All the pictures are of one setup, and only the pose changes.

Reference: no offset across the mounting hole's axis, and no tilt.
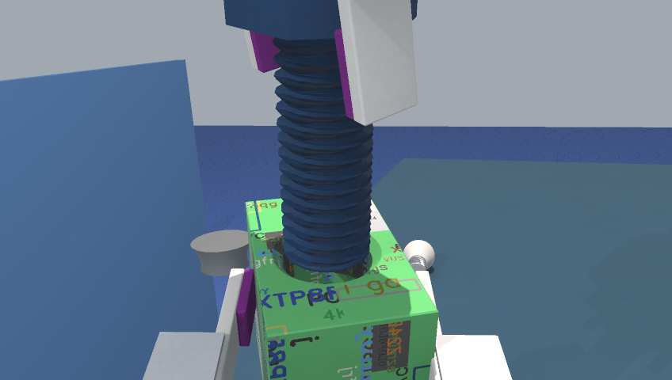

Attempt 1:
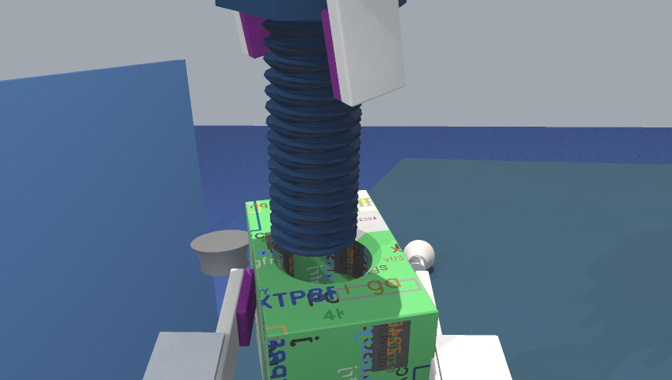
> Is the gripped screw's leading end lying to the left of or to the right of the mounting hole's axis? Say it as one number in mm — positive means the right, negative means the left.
-3
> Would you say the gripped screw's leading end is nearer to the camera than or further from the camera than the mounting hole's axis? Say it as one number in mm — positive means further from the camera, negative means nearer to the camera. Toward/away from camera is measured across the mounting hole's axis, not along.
2

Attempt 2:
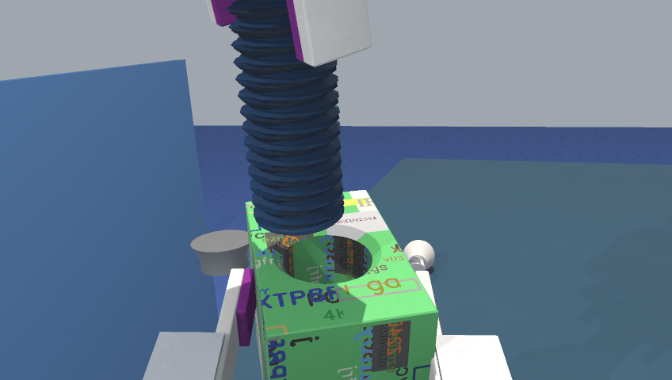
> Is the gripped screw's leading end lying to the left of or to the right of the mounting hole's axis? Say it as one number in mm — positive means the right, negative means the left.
-6
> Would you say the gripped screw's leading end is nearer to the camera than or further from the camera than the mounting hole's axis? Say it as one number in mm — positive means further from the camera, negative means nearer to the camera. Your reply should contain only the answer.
-1

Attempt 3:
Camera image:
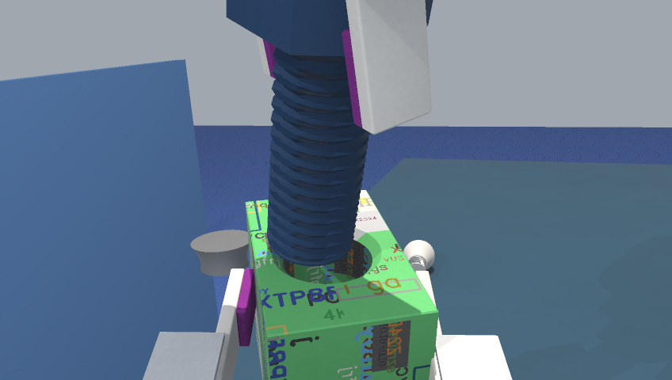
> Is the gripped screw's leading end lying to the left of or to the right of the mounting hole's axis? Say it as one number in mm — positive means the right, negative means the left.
-4
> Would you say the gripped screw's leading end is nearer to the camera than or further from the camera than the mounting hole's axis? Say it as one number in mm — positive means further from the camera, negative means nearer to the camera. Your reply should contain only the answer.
2

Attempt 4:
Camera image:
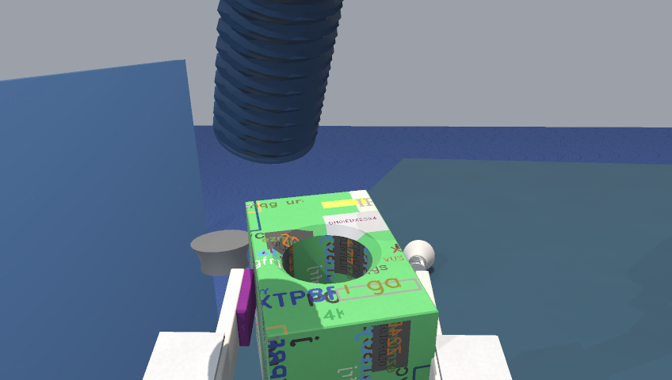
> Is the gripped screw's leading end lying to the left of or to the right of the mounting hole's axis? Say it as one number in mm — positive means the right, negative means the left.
-12
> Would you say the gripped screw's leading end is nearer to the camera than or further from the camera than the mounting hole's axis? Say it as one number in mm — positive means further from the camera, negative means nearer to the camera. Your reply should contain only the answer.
-6

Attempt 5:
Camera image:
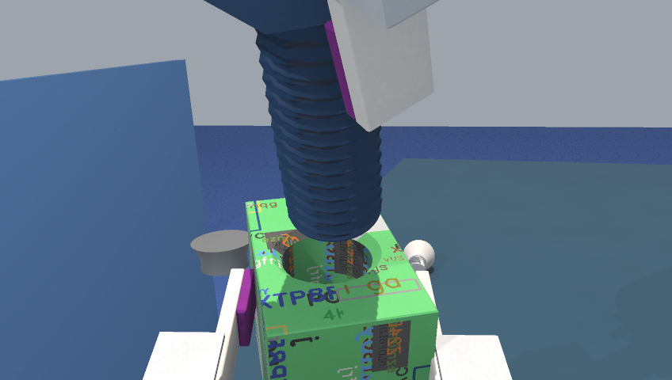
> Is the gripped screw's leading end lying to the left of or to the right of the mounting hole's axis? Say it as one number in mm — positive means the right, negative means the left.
2
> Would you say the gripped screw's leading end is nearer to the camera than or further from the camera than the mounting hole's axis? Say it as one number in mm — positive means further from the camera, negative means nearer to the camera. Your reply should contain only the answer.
-5

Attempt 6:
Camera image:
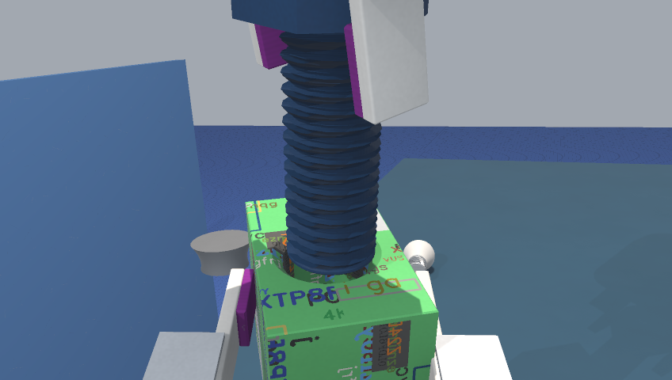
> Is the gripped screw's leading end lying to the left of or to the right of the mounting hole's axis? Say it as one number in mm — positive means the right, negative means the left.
1
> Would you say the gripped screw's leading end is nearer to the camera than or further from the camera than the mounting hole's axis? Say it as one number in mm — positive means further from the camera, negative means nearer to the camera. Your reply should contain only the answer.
-3

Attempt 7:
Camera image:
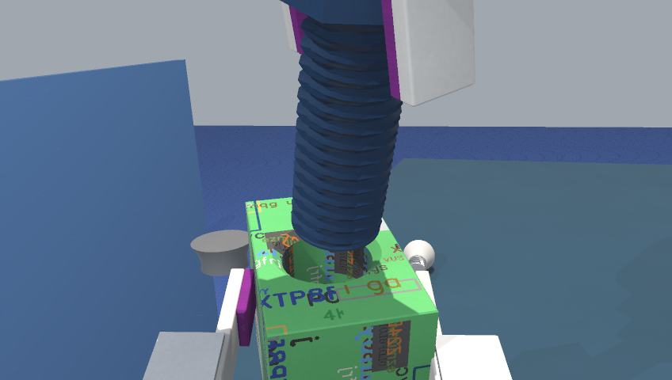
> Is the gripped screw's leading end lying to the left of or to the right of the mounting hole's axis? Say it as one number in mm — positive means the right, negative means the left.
2
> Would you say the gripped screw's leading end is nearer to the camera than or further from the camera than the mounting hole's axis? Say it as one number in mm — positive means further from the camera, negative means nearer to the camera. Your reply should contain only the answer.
-2
